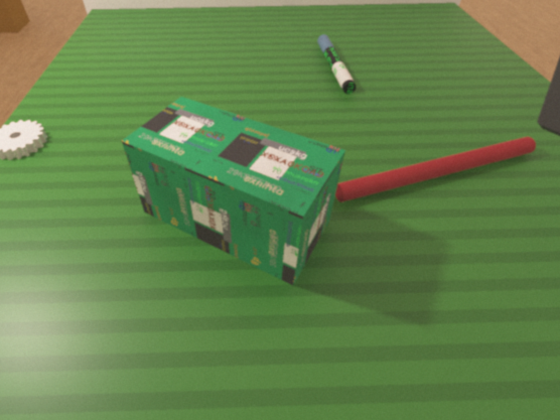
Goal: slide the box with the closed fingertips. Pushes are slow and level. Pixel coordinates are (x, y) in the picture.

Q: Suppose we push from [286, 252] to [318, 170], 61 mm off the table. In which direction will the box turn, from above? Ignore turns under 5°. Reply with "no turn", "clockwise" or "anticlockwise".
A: anticlockwise
